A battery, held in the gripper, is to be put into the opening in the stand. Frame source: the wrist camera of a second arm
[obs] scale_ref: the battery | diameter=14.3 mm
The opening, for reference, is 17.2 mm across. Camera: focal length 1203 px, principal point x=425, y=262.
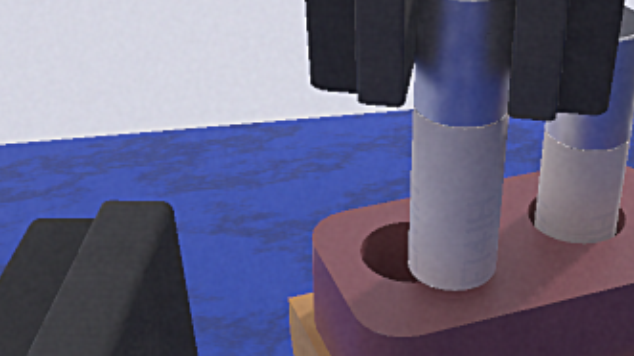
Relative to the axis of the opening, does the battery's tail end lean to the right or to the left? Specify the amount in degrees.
0°
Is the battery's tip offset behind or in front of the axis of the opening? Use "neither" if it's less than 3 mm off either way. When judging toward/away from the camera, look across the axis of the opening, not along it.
In front
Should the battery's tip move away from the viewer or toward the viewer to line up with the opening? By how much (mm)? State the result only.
4.8 mm away
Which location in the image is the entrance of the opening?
x=411, y=251
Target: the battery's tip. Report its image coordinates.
x=452, y=265
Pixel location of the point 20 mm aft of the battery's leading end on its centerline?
x=458, y=161
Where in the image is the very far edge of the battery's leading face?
x=452, y=239
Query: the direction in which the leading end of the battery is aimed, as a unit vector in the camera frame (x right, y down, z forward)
[-0.03, 0.80, 0.60]
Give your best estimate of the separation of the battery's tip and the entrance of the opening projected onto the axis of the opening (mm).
1.1
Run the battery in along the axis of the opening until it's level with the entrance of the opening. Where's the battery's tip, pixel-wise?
x=451, y=270
